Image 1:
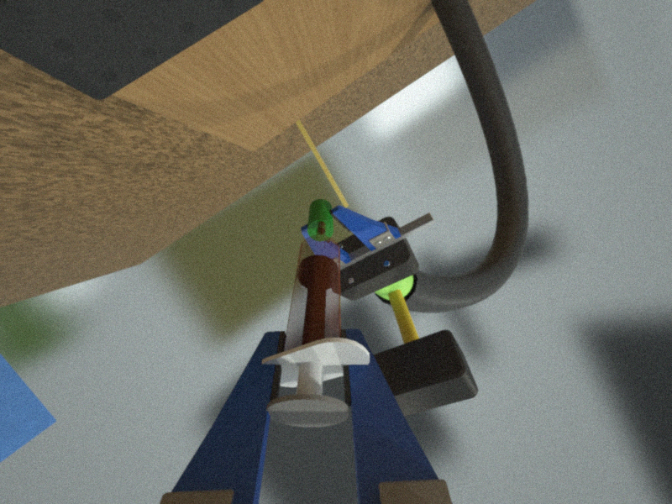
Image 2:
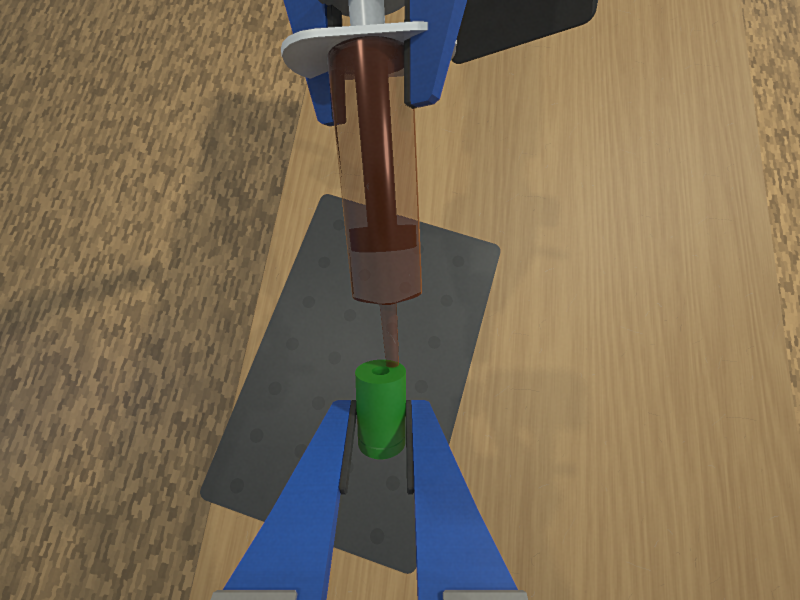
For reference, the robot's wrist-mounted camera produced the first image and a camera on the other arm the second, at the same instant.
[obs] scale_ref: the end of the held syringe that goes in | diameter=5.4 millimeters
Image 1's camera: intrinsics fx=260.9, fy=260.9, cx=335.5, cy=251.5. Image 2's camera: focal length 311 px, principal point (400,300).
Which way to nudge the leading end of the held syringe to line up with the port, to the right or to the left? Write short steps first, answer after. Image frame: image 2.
Tip at (392,364), port at (380,370)
Gap along the axis ≈ 0.3 mm
Pushed straight in, it lands at (392,365)
Its miss has a component of 11.9 px to the right
Scale that way ≈ 3.08 px/mm
Offset = 11.9 / 3.08 = 3.9 mm
Final answer: left
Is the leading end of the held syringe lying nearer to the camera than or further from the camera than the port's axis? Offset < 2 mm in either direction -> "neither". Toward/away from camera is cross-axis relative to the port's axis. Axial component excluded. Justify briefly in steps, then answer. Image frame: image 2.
Image 2: tip at (392,364), port at (380,370)
Image 1: tip at (321,224), port at (320,230)
Let g be the gap along the axis, d the offset away from image 2's camera, and s the offset to the right in image 2
s ≈ 3.9 mm
In image 2 it looks 1.9 mm out along the axis: 0.88 g + 0.47 d - 0.01 s = 1.9
In image 1 it looks -4.1 mm out along the axis: 0.56 g - 0.65 d - 0.51 s = -4.1
Solving: g = 0.3 mm, d = 3.5 mm
Final answer: further
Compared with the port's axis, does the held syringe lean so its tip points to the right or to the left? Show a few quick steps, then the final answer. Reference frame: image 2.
Tip at (392,364)
50 mm back along its center line: (381,206)
If it were straight, that would be at (391,206)
The difference has a component of 10.4 px to the left
At about 3.48 px/mm, that's 10.4 / 3.48 = 3.0 mm
Its tail end leans asin(3.0 / 50) = 3° that way, so its tip points to the right
Final answer: right
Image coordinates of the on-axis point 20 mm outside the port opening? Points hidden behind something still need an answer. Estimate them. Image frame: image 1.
(320,251)
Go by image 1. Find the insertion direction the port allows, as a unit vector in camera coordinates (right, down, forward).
[-0.04, -0.63, 0.78]
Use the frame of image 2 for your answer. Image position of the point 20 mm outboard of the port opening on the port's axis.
(379,310)
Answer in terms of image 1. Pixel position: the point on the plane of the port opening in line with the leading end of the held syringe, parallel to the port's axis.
(321,223)
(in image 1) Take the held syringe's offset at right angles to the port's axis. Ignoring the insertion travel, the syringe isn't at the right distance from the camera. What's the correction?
Move it farther from the camera.
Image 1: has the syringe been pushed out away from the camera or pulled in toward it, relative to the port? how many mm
pulled in toward the camera, 5.2 mm
